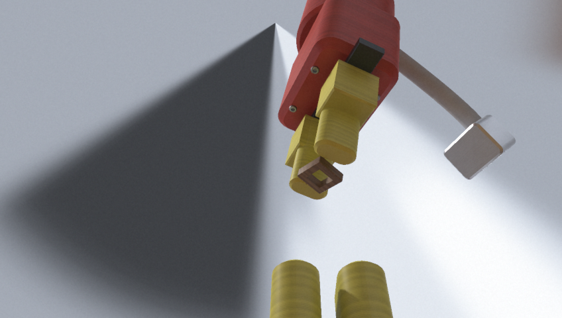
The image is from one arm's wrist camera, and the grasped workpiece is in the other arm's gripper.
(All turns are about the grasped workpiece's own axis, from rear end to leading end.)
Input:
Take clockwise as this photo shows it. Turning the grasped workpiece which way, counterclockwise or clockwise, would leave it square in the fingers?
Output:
counterclockwise

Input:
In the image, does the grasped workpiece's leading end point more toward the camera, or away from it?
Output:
toward
